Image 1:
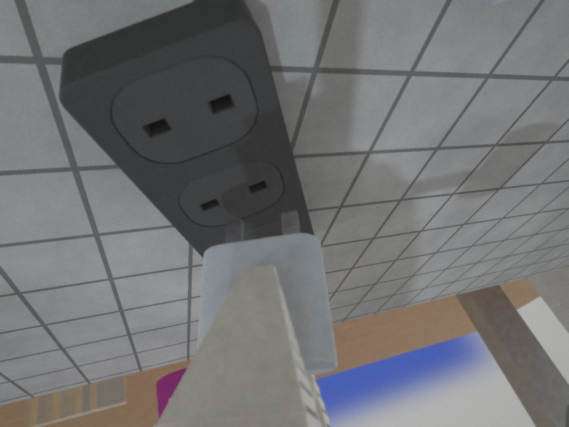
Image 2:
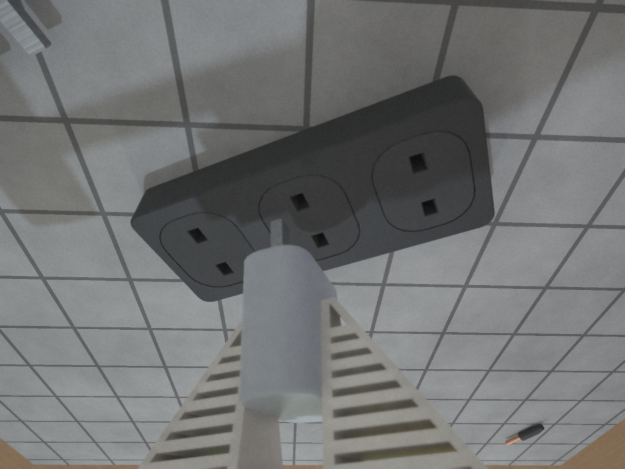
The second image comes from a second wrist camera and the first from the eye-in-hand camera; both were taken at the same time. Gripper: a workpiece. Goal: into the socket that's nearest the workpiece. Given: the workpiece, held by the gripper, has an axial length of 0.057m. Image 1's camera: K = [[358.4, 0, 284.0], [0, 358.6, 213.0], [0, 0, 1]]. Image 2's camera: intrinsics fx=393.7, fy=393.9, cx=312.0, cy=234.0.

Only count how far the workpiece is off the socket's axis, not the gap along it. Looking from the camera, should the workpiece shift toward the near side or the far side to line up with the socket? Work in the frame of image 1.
Far side
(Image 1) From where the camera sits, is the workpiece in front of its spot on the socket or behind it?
in front
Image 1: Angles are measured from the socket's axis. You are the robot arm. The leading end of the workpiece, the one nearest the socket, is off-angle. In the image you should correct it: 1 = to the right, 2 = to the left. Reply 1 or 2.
2
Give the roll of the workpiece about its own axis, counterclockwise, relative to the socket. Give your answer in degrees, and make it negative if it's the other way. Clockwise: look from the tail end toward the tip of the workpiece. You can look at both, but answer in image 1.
-2
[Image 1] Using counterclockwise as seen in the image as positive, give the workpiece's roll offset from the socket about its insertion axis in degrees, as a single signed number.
-2
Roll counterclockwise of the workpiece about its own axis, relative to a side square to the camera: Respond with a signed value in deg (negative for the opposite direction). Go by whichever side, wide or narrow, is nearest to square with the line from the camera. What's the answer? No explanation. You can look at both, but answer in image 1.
12
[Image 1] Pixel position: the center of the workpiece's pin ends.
[261, 217]
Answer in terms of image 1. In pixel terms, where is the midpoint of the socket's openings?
[233, 196]
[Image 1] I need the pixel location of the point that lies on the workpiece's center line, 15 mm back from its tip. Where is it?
[263, 251]
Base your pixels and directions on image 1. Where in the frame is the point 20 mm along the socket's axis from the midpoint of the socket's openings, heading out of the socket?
[244, 234]
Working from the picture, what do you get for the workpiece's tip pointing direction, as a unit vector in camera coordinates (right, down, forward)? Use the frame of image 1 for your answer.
[-0.07, -0.82, 0.57]
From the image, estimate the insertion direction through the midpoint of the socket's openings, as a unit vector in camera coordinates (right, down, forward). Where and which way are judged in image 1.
[-0.29, -0.78, 0.55]
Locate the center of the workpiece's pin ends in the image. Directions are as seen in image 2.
[292, 240]
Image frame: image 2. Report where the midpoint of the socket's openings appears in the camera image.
[310, 222]
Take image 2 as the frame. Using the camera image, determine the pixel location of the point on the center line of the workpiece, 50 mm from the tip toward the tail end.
[298, 384]
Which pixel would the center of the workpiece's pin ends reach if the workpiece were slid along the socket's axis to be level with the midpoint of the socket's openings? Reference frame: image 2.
[293, 209]
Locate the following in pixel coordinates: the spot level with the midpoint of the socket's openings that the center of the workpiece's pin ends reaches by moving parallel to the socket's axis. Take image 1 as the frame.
[250, 184]
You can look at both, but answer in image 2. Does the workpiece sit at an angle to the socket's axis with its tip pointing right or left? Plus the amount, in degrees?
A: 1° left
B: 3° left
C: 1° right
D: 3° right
B
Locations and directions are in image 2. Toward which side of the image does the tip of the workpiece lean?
Left
